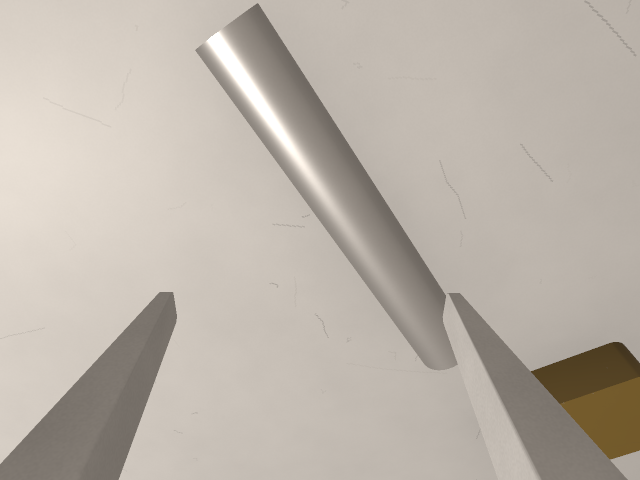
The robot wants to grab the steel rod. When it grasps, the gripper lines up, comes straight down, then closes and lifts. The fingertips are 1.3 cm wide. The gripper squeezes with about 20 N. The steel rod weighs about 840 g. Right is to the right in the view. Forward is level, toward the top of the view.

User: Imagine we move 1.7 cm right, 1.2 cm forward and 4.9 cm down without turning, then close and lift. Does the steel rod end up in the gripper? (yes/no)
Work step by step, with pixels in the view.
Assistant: Open fingertips: (239, 211) and (459, 212)
Their height above the table: 1.7 cm
Way in: clear.
The fingers overlap it by 1.1 cm from their tips.
They meet a corner or a slope.
That's too steep for friction to hold.
Answer: no
